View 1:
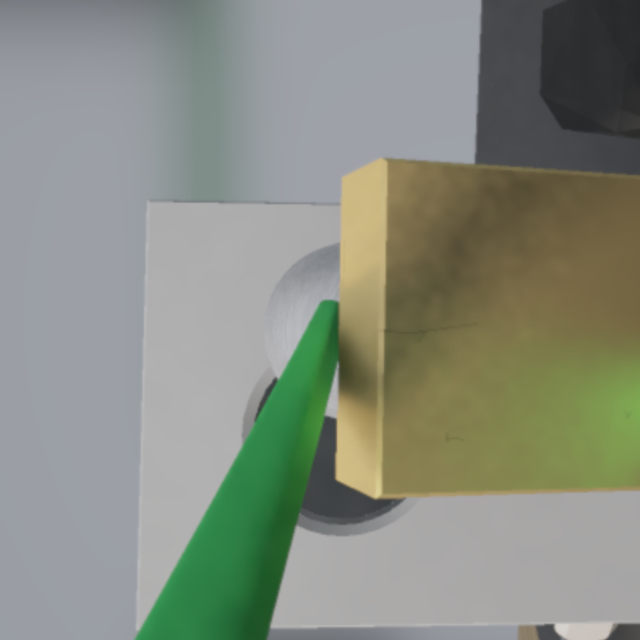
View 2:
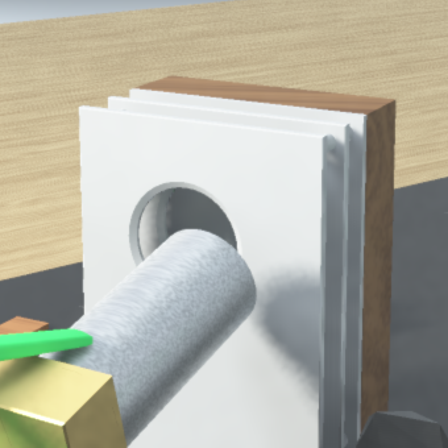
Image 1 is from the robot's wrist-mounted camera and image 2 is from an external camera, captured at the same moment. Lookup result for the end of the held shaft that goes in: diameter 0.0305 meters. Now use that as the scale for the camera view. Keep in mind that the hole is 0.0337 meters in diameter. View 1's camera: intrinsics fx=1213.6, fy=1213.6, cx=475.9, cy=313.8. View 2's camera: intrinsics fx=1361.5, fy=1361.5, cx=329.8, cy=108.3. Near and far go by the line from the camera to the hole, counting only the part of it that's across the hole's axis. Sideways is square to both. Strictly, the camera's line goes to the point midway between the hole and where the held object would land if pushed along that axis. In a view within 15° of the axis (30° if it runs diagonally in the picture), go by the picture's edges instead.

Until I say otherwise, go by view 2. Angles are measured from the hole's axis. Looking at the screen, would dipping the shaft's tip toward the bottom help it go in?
Yes
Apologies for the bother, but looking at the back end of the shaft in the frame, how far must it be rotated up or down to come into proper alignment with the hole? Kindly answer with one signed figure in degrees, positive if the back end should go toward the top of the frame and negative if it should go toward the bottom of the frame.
+10°
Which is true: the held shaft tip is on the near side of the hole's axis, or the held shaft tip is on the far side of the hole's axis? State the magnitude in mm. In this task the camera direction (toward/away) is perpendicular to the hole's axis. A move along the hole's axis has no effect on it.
near side, 14.5 mm
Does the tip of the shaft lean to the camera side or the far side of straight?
It leans to the camera side, by 12°.
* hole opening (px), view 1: x=343, y=434
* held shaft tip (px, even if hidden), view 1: x=348, y=330
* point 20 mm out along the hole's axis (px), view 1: x=341, y=435
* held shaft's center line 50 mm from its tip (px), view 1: x=438, y=330
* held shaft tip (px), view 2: x=212, y=273
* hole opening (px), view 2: x=184, y=244
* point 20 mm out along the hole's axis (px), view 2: x=147, y=264
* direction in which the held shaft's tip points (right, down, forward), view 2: [0.46, -0.43, 0.78]
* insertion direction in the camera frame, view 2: [0.41, -0.19, 0.89]
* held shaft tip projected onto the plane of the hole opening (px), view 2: x=239, y=256
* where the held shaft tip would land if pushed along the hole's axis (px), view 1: x=349, y=337
